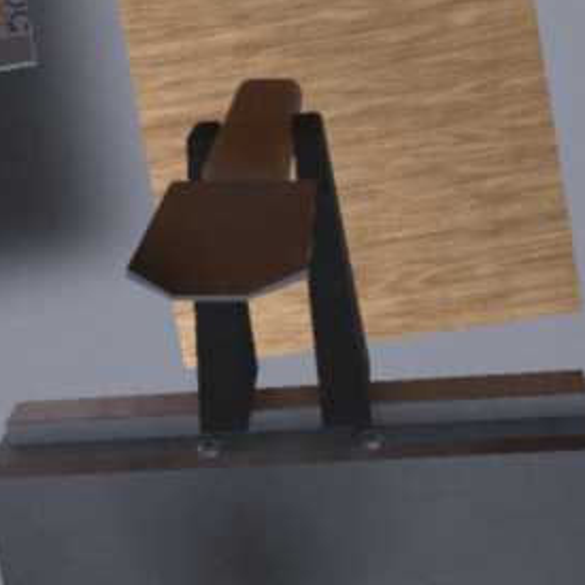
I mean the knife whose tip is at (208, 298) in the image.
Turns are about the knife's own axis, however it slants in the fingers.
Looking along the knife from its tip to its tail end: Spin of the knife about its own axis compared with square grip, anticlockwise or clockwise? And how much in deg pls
clockwise, 4.4 deg

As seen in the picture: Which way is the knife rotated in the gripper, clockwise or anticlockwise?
clockwise

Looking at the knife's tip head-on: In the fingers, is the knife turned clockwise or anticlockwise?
clockwise

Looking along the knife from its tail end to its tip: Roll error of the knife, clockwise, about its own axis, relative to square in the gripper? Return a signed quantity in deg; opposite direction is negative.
-4.4
